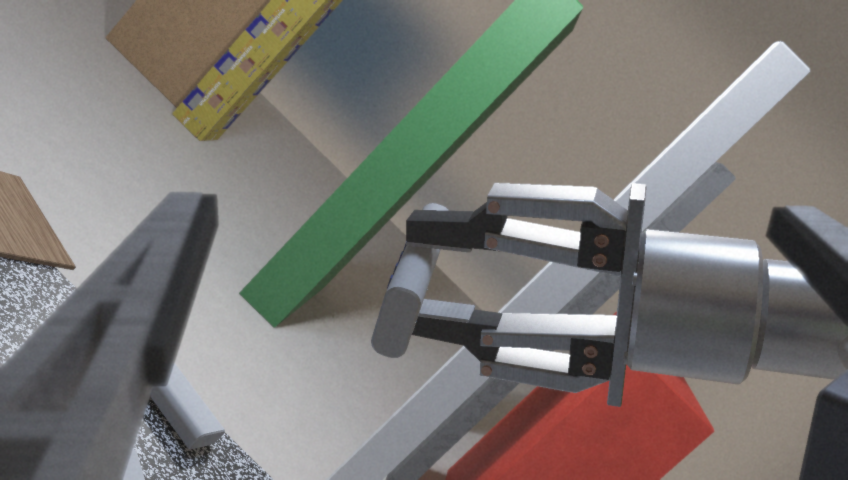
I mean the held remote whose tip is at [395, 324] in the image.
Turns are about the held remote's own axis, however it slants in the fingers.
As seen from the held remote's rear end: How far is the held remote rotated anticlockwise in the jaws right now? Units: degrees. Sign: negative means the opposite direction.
16
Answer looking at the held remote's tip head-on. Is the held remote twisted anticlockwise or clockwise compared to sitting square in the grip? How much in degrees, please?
Clockwise, 16°
